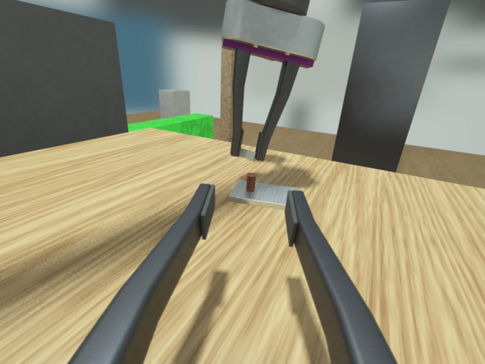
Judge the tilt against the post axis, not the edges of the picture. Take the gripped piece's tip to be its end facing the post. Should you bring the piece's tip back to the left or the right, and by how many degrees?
The right, 12°
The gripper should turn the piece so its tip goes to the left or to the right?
So the tip goes to the right.
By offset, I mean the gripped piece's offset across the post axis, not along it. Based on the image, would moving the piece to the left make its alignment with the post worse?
Yes
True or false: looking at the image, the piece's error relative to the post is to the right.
False
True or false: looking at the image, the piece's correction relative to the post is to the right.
True
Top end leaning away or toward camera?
away
